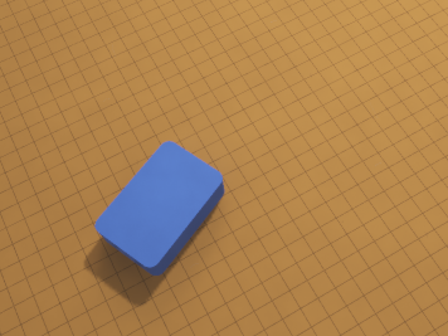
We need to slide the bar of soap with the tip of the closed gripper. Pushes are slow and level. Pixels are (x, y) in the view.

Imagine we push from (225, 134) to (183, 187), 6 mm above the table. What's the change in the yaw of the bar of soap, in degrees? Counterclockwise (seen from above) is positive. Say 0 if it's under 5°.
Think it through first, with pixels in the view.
In the view, it goes mostly down.
The center of mass is at (162, 207).
The push's line passes through the center of mass.
Pushing down, through the center of mass, slides it with almost no turn.
Answer: 0
